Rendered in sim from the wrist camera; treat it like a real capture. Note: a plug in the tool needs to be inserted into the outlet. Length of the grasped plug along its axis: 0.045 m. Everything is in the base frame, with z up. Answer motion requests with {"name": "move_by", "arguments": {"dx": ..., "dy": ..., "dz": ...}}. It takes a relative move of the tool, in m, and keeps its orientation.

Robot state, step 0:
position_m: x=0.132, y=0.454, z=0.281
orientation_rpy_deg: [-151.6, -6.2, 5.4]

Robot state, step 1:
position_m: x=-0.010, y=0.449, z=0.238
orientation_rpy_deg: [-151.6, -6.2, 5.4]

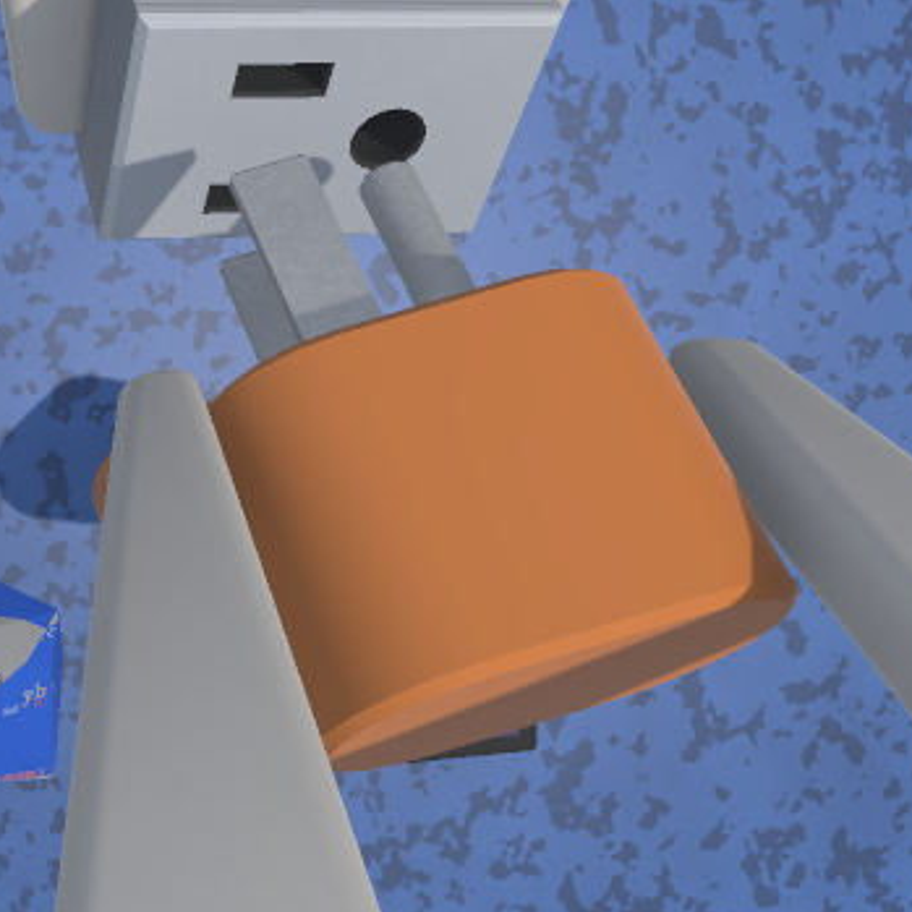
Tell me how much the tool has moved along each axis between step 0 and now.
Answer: x=-0.142, y=-0.005, z=-0.043
